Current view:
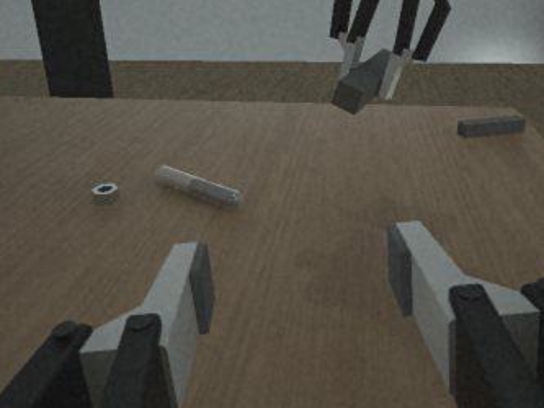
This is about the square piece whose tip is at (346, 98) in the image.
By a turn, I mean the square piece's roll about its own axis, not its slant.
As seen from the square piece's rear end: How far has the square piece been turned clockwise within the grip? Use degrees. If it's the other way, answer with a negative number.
-10
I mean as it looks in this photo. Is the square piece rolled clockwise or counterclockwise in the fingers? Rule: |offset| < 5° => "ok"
Clockwise
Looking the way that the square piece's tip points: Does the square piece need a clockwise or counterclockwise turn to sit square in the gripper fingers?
Clockwise
